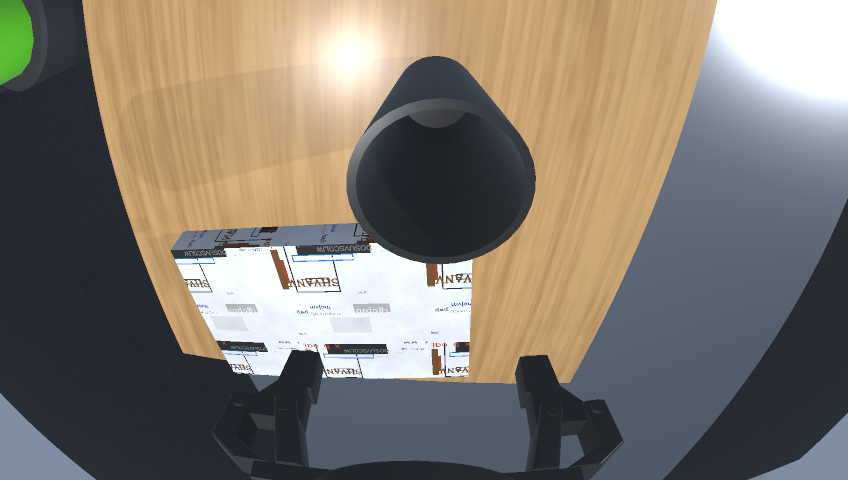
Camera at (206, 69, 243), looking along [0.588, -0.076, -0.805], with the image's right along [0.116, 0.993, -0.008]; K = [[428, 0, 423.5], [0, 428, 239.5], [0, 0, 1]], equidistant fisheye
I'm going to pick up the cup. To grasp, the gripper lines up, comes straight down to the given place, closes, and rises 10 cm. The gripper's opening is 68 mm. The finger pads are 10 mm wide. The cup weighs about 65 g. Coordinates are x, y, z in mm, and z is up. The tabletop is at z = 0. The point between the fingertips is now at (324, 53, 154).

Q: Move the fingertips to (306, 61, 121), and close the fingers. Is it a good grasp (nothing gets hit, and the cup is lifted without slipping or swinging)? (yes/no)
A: no
